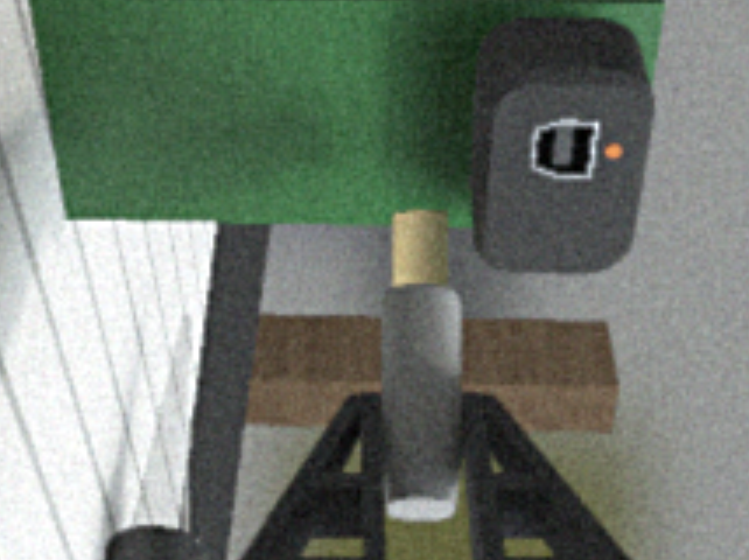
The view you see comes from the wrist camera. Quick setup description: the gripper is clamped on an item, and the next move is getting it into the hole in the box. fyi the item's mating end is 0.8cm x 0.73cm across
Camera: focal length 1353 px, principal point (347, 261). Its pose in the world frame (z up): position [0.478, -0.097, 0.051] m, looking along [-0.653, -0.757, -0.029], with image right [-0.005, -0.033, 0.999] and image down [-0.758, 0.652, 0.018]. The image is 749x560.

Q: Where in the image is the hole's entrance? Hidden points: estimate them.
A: (563, 149)
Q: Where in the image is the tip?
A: (419, 222)
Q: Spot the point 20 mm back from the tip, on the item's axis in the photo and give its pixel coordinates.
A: (420, 355)
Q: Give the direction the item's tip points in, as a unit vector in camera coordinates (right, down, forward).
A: [0.02, -0.90, 0.44]
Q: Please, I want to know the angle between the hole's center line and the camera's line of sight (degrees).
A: 35.1°
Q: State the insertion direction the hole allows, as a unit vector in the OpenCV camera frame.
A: [0.03, -0.63, 0.77]
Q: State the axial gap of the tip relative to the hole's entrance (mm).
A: 1.7 mm
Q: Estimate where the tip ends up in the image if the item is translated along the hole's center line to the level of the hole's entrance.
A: (419, 215)
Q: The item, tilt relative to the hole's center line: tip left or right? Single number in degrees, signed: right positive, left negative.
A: +2.5
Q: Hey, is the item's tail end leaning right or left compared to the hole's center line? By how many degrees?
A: left, 2.5°
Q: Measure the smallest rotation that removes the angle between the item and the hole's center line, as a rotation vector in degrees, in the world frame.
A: [0, 0, -24]
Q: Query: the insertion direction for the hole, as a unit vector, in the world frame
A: [-0.02, -1.00, 0.00]
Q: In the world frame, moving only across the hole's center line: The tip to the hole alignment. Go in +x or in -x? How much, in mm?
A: +x, 11.7 mm
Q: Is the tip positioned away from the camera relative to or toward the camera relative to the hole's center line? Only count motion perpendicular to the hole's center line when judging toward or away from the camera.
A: away
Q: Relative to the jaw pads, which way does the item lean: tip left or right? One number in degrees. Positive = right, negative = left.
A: +1.2
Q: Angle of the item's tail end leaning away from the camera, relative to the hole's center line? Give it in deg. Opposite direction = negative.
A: +24.2
